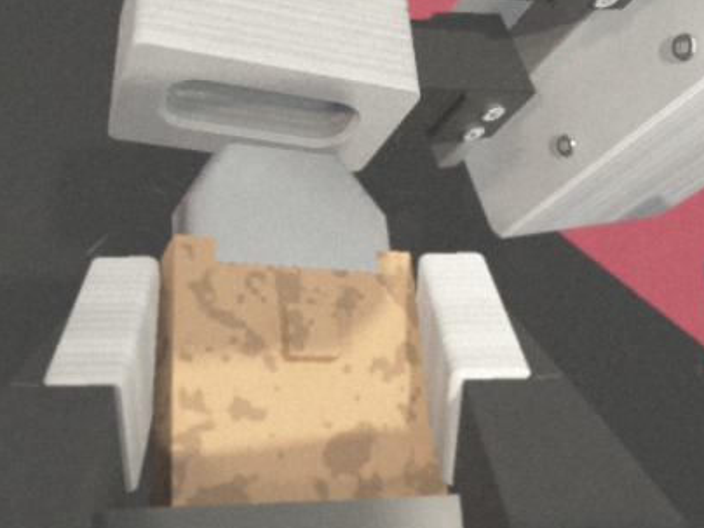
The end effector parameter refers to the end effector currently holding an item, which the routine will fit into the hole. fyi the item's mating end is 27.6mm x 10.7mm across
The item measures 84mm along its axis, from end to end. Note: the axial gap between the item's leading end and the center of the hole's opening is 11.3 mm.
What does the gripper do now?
Swing the item's rear end 2.2° left, pivoting on its tip. Shift the item 2 mm left and 6 mm away from the camera. Then slide it straight in.

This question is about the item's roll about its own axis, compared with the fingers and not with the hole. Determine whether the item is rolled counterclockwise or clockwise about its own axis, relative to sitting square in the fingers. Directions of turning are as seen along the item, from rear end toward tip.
clockwise

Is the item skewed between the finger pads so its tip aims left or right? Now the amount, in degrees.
3.6° left

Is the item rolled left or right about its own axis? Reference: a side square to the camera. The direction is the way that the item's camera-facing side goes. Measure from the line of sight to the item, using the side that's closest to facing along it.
right

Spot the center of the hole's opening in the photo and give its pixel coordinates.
(261, 115)

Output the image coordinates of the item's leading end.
(277, 162)

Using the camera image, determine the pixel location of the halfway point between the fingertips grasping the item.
(289, 306)

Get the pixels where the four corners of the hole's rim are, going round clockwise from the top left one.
(175, 79), (362, 110), (335, 147), (159, 120)

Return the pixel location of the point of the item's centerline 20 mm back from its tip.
(287, 305)

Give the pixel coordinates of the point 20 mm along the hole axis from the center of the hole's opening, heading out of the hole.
(262, 240)

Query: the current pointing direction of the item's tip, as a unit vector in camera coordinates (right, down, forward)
[-0.09, -0.84, 0.54]
